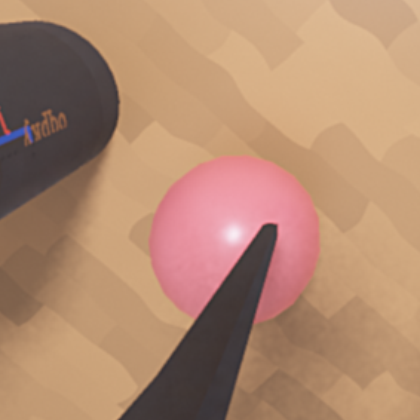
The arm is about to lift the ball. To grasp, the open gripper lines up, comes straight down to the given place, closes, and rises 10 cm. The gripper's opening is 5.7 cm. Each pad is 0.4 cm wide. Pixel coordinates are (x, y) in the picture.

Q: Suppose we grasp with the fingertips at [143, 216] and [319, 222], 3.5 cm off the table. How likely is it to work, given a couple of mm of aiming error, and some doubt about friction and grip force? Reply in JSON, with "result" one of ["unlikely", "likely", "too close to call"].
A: {"result": "too close to call"}
